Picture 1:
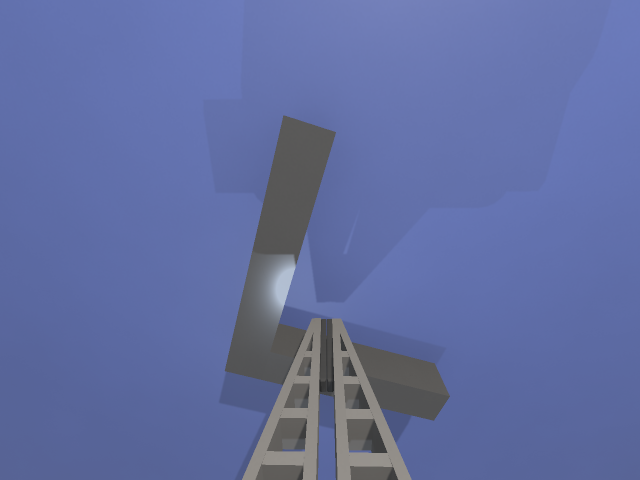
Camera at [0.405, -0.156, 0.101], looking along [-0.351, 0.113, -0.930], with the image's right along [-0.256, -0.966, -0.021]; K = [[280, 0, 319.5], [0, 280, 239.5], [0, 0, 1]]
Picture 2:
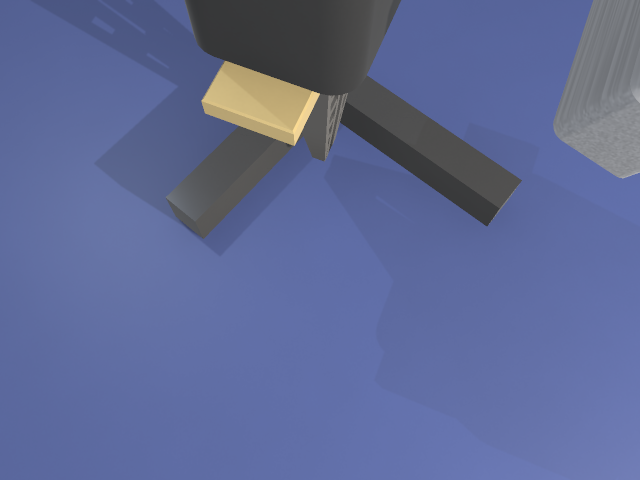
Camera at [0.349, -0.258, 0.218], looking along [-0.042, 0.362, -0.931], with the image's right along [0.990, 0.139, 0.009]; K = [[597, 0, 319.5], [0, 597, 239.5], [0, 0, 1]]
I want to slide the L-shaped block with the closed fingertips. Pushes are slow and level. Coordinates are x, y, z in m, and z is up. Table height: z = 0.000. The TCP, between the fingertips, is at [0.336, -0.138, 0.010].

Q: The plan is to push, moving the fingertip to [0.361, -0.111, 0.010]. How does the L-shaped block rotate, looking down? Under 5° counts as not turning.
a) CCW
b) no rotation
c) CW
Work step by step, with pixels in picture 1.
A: The push goes from [326, 323] to [238, 283].
In picture 1, it goes mostly left.
The center of mass is at [312, 313].
The push's line passes through the center of mass.
Pushing left, through the center of mass, slides it with almost no turn.
Answer: b

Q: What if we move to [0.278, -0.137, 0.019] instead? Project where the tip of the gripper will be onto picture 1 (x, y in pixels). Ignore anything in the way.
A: [355, 442]
